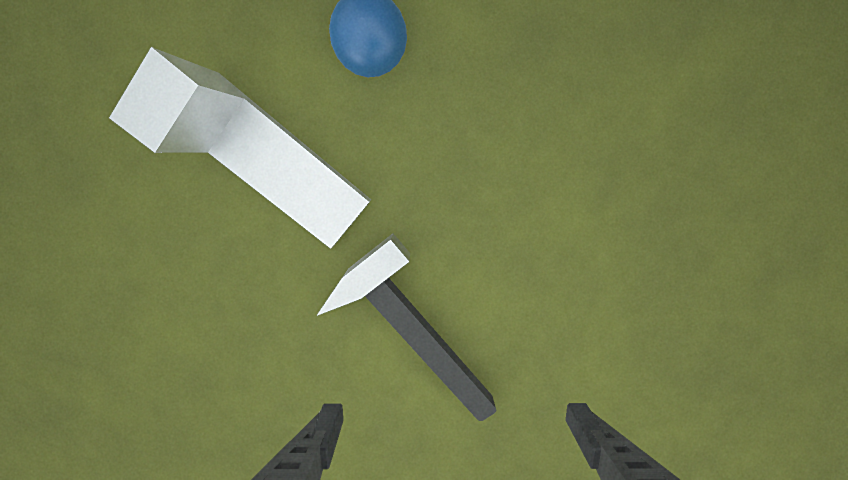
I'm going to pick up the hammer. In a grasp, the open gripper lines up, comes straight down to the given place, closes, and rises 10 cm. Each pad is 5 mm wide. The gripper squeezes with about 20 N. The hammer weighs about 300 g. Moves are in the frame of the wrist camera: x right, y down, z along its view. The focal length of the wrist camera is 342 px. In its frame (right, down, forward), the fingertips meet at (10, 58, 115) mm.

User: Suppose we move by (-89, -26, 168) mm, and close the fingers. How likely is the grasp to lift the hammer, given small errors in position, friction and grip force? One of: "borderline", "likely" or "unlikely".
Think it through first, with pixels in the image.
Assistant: Open fingertips: (284, 278) and (374, 278)
Their height above the table: 7 mm
Way in: a finger hits the hammer at (373, 281).
Answer: unlikely
